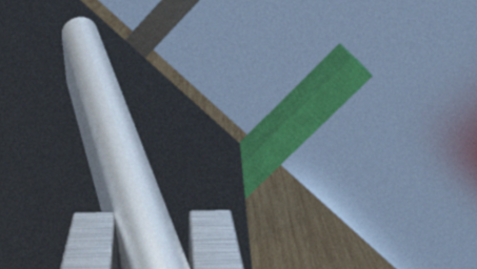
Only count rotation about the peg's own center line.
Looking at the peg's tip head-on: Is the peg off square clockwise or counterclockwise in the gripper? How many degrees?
0°
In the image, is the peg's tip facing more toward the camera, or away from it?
away
